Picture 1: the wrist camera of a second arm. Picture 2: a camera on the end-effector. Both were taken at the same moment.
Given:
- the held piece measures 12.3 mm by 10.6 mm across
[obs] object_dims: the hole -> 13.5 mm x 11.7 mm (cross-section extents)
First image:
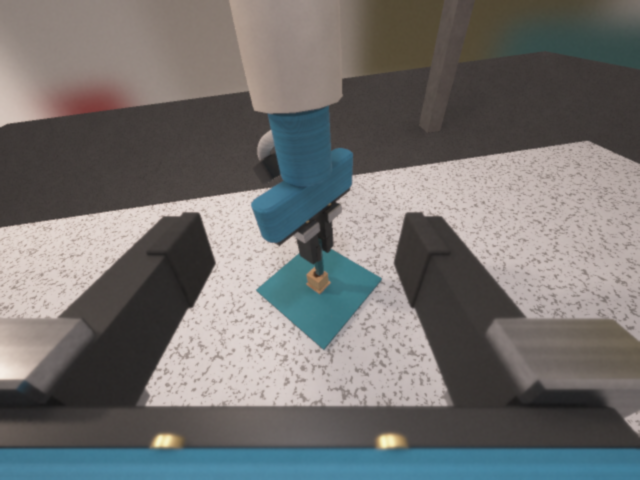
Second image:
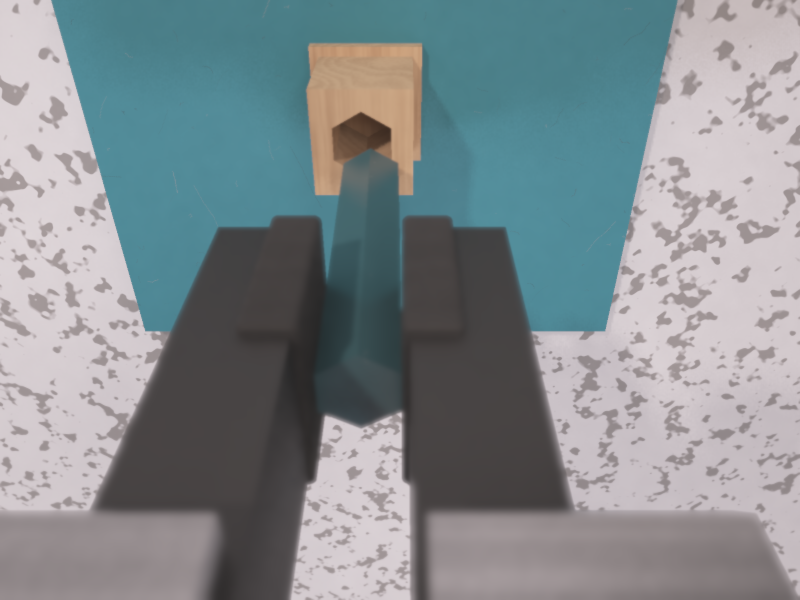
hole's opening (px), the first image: [317, 273]
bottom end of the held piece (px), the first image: [320, 272]
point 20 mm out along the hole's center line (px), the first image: [315, 265]
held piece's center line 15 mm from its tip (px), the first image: [319, 265]
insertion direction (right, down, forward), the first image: [0.09, 0.69, 0.71]
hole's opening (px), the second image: [362, 144]
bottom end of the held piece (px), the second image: [371, 177]
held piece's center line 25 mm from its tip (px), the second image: [367, 243]
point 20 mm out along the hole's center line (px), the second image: [356, 190]
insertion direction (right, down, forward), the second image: [0.00, -0.58, 0.81]
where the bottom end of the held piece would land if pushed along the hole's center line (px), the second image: [372, 165]
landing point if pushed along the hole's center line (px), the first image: [320, 274]
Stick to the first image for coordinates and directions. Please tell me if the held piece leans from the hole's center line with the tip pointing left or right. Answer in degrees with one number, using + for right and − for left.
-1
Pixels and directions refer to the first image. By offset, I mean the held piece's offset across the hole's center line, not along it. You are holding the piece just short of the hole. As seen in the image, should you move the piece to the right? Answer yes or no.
No
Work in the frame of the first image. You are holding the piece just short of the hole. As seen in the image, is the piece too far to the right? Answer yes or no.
Yes
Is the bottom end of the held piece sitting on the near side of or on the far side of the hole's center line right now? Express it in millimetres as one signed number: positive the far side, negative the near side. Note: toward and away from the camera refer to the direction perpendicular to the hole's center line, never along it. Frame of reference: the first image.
-2.0
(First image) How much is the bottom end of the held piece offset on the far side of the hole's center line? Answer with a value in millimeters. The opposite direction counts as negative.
-2.0
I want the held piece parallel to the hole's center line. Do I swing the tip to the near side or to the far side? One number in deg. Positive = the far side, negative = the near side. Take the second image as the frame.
0
